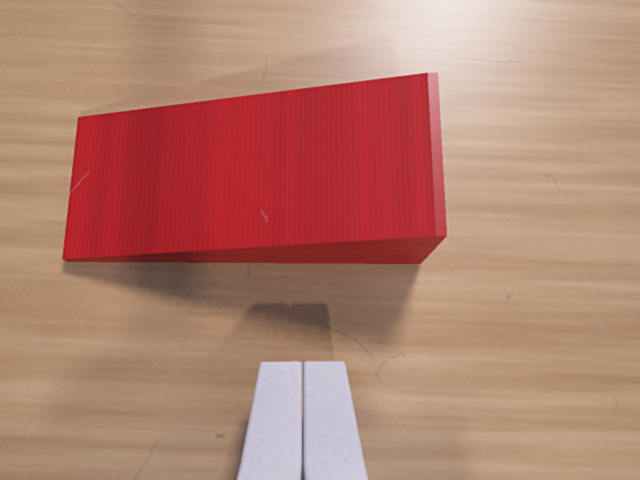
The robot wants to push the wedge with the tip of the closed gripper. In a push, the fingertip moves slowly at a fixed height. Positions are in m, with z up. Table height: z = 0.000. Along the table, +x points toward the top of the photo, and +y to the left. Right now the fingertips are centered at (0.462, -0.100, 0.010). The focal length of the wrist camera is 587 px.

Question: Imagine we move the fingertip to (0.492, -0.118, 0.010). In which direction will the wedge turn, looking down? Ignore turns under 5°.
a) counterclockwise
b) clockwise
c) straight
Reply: a
